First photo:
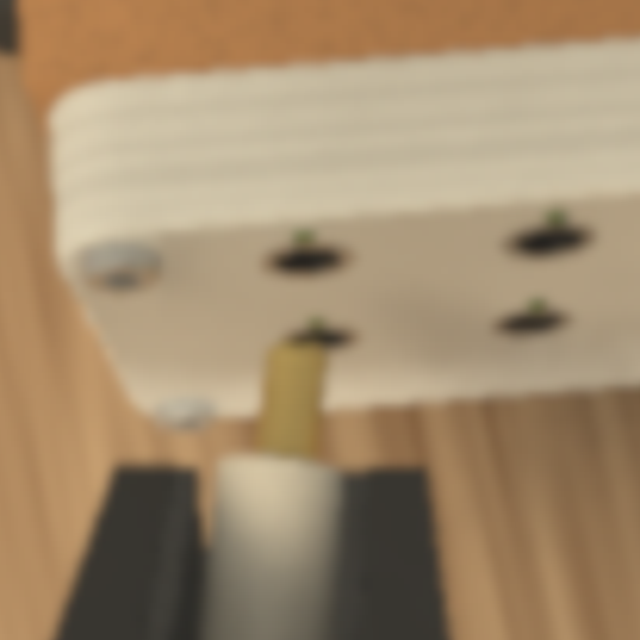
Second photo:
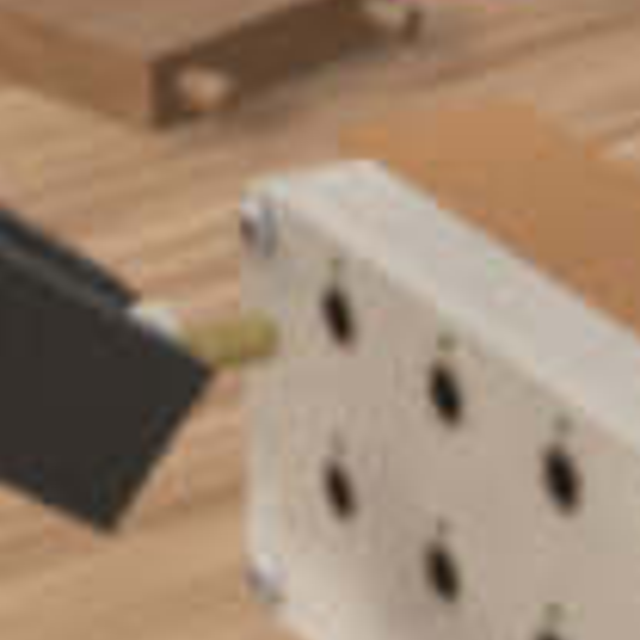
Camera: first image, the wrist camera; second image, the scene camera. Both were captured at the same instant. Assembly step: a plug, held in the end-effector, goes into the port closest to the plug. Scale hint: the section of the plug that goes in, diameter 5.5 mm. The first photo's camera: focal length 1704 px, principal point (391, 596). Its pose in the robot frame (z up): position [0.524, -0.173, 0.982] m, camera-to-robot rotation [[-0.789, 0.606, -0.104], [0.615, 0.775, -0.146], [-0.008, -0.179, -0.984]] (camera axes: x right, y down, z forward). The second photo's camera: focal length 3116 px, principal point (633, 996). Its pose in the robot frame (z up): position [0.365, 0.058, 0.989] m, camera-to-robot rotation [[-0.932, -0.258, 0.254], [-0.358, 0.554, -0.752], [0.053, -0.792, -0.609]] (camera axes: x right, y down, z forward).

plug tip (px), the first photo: (298, 345)
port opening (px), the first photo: (307, 260)
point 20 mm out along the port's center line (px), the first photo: (325, 485)
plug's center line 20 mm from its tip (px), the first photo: (273, 575)
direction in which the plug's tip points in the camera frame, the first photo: [0.10, -0.99, 0.10]
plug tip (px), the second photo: (273, 334)
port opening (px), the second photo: (338, 316)
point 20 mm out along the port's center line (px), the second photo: (173, 358)
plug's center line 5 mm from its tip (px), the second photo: (228, 344)
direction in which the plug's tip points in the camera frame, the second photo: [0.90, -0.28, 0.32]
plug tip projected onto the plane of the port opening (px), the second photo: (332, 320)
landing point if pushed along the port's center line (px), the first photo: (292, 266)
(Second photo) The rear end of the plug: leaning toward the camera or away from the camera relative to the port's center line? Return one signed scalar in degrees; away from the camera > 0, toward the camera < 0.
11
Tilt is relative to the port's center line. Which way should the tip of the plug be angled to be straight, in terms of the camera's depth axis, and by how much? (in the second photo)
Away from the camera, 11°
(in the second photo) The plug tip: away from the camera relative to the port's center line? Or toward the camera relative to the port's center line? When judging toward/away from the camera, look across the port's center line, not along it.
away
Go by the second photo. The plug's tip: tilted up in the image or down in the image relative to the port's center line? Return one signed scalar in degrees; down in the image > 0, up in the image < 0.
1
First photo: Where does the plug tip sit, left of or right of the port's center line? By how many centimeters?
left, 0.13 cm
